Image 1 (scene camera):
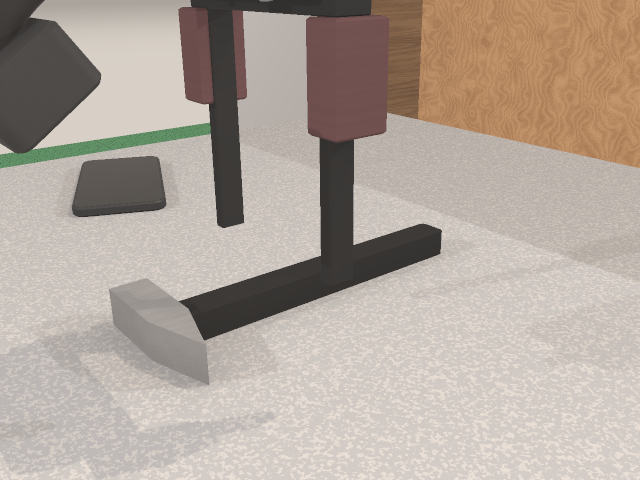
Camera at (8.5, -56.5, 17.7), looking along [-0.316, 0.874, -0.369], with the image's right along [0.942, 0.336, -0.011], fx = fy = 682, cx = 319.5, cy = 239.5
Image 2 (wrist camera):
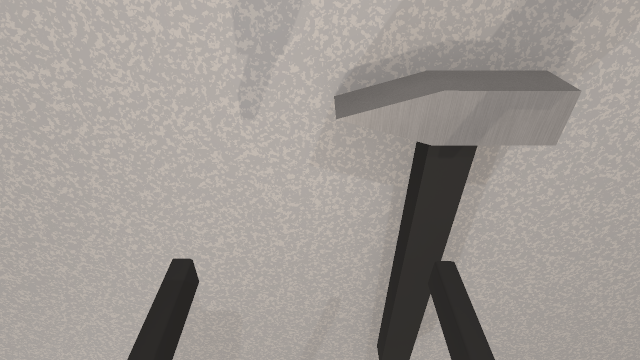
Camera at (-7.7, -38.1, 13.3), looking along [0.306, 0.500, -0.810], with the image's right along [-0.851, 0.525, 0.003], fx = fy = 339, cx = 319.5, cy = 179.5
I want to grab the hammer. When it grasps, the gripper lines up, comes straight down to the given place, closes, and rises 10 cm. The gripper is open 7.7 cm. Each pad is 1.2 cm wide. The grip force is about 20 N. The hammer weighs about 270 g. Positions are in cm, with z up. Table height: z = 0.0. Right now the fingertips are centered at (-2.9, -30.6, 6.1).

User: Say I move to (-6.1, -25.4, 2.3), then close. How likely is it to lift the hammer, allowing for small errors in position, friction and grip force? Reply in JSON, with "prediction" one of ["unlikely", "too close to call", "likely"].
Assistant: {"prediction": "unlikely"}
